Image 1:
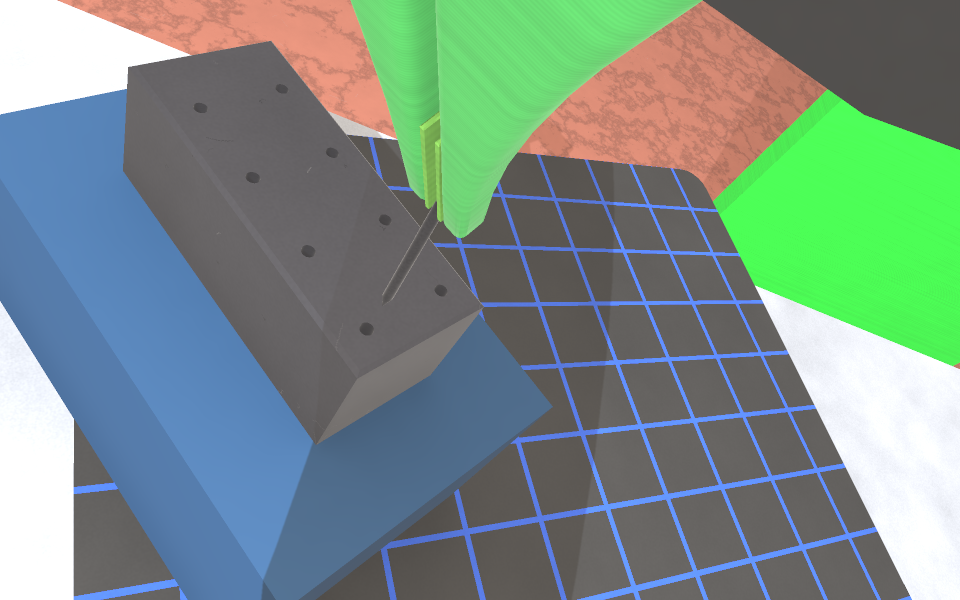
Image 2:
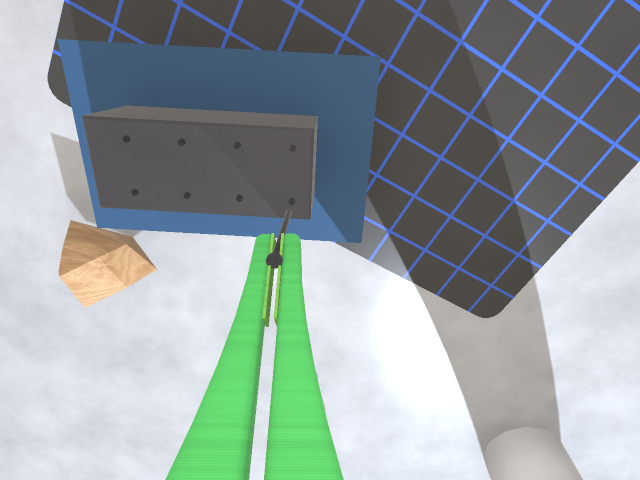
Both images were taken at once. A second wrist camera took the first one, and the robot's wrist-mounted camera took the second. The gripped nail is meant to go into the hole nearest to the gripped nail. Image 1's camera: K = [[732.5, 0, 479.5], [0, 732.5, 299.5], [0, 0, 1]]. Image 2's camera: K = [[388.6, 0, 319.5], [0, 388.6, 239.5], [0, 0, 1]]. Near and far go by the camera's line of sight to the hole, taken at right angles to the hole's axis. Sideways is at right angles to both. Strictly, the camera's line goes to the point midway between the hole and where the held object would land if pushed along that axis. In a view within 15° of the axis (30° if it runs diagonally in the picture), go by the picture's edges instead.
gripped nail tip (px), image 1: x=382, y=304
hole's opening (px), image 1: x=366, y=329
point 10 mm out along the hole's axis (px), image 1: x=382, y=302
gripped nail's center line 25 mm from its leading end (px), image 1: x=429, y=224
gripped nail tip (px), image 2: x=289, y=208
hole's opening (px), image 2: x=291, y=201
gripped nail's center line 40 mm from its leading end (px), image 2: x=274, y=259
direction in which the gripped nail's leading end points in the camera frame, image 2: [0.03, -0.42, 0.91]
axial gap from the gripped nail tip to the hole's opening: 9.2 mm
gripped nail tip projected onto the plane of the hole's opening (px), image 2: x=292, y=200
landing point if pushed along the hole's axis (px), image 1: x=368, y=329

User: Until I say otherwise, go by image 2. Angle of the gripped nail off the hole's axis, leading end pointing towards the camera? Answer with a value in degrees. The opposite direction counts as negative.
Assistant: 0

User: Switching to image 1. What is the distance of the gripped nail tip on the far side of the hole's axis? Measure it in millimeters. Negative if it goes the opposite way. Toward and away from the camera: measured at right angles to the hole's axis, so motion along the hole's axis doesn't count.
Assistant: 0.3
